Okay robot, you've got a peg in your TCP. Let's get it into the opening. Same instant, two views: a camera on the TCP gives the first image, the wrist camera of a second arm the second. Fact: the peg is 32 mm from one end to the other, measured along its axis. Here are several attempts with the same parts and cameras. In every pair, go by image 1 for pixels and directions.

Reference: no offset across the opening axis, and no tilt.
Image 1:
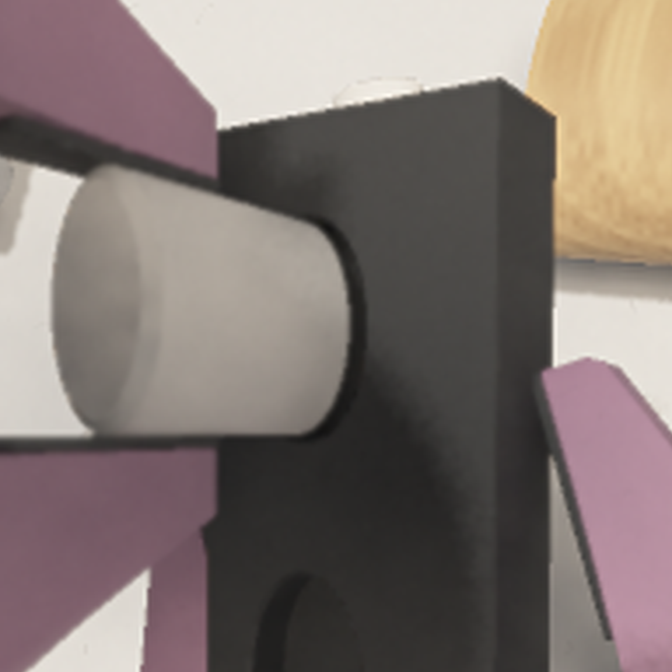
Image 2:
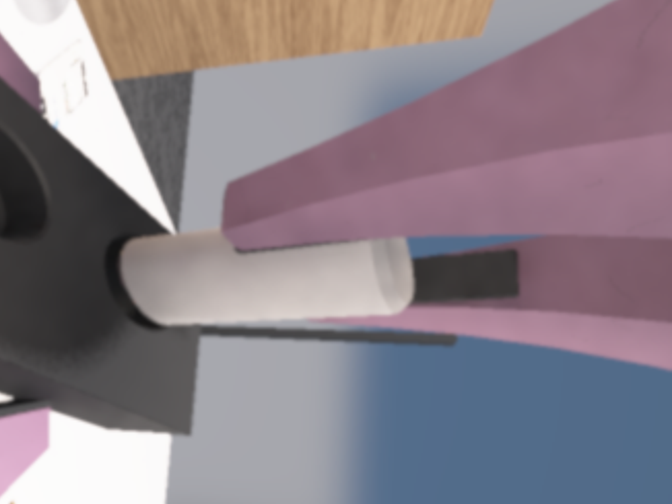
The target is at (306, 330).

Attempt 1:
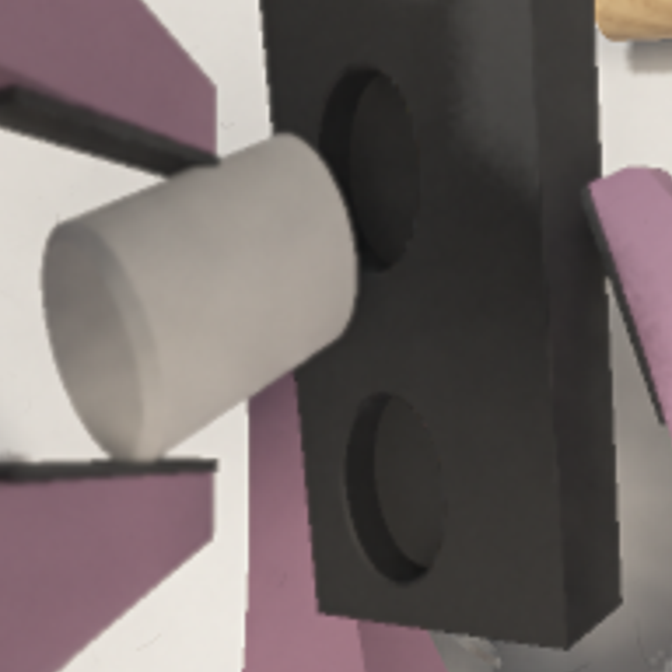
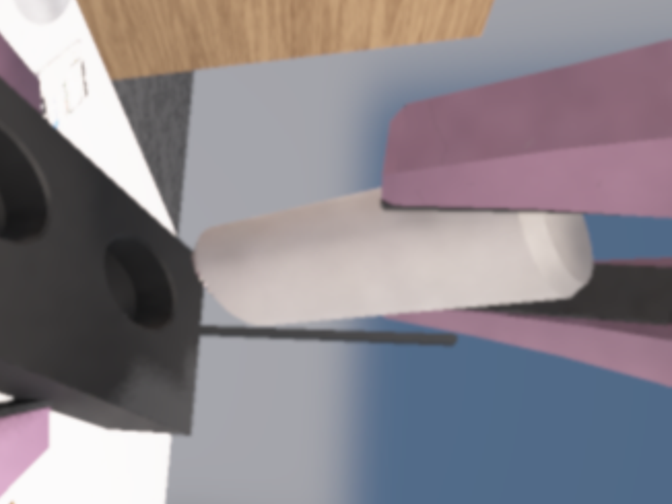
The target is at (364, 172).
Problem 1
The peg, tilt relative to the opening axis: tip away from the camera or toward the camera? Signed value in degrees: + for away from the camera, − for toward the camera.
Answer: 1

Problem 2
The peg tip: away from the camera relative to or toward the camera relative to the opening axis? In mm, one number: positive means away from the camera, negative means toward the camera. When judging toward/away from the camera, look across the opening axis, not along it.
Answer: -3
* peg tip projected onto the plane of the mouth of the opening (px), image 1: (392, 227)

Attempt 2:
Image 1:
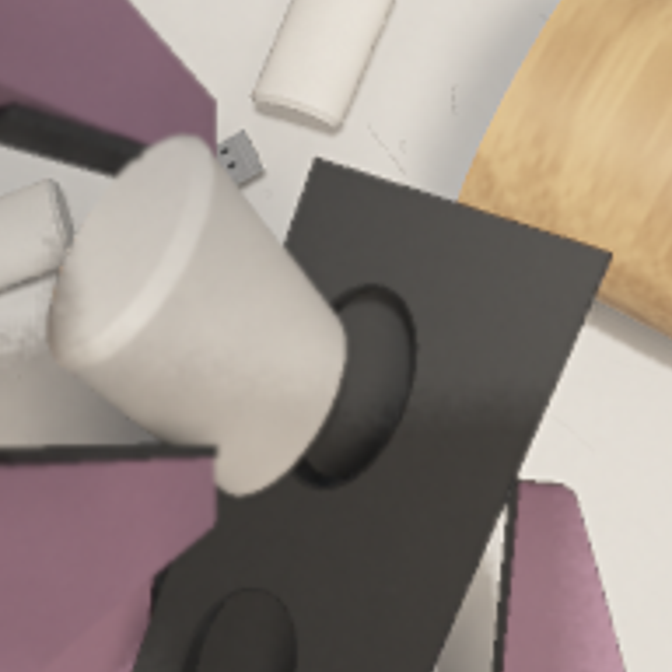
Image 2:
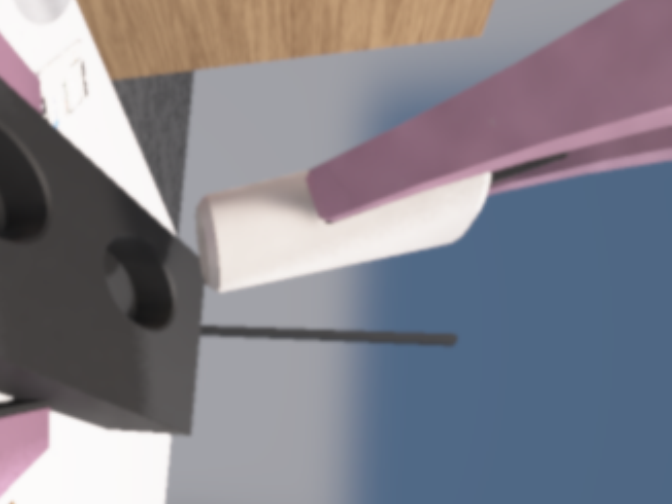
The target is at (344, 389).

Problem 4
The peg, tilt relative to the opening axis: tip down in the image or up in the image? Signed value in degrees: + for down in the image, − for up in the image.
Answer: 26

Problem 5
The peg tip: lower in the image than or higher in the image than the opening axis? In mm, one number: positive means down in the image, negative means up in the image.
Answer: 1
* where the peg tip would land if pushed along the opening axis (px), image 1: (306, 397)

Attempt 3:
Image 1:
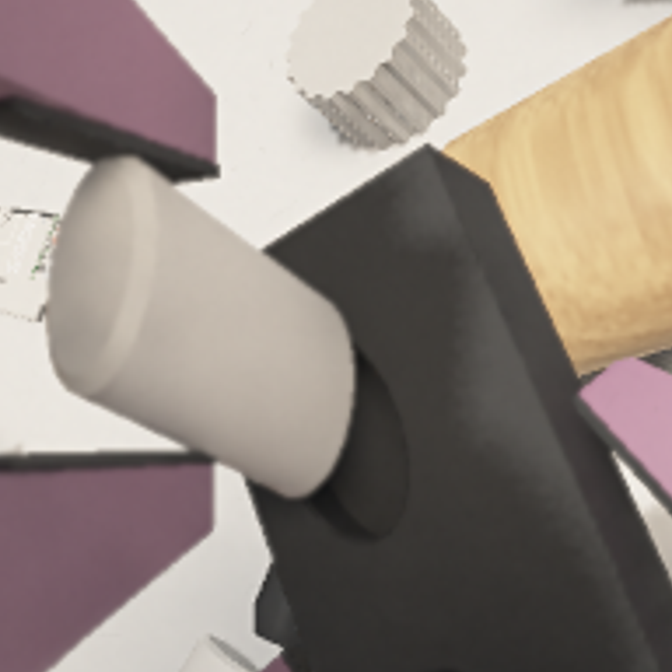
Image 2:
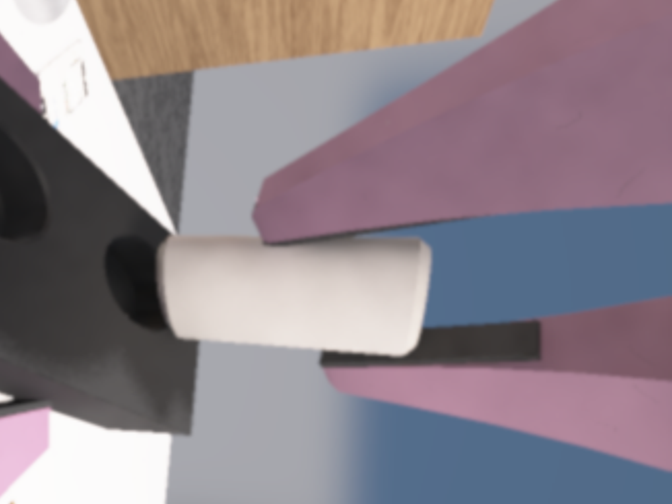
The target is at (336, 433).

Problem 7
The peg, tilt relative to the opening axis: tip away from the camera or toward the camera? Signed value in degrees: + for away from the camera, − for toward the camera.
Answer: -5

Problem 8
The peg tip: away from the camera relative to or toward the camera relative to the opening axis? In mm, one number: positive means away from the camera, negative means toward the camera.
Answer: 2
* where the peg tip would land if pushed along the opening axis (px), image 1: (319, 400)

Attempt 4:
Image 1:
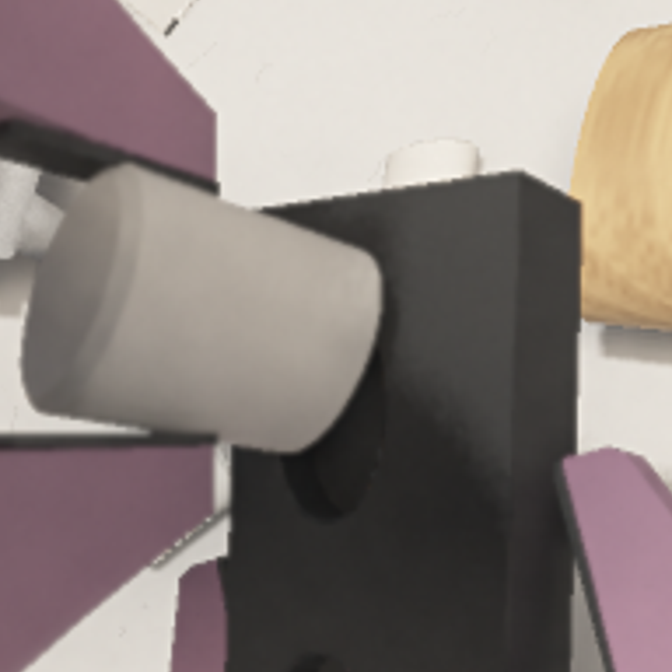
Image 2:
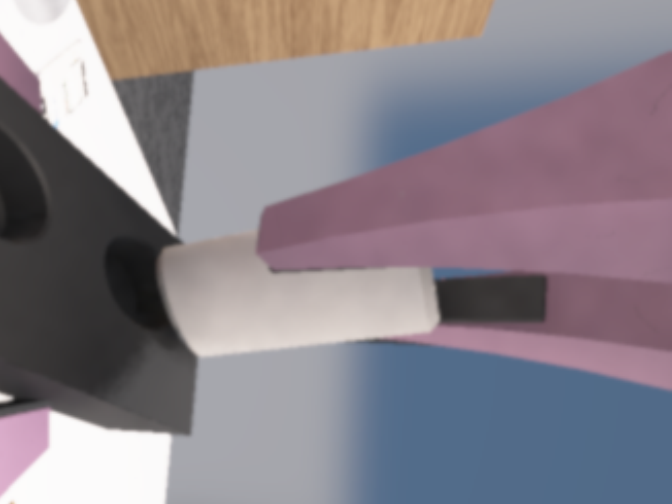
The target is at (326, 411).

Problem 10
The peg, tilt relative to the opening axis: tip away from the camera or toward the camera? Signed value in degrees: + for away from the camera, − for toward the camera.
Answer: -7

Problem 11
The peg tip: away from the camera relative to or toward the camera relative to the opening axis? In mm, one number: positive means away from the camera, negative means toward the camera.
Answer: -1
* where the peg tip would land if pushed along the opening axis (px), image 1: (343, 357)

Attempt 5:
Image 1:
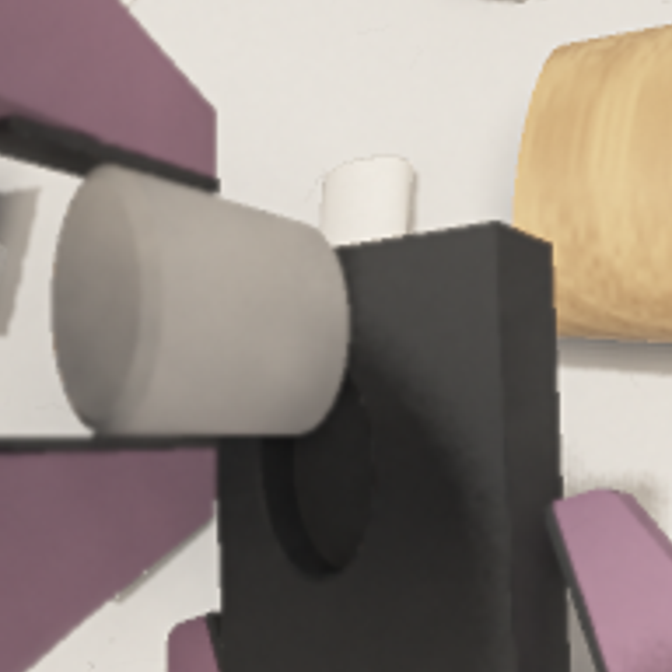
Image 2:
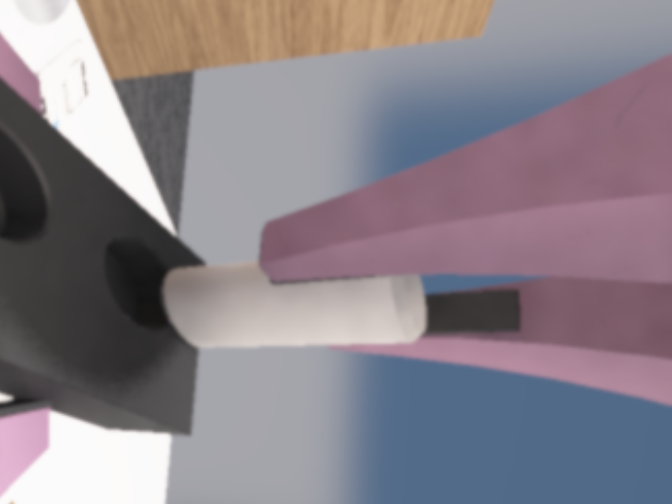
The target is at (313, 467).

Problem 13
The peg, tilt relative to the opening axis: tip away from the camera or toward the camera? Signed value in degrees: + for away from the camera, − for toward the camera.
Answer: 0

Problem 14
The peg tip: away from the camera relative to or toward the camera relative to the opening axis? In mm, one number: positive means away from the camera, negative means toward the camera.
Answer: 2
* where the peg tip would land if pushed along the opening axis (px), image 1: (304, 329)
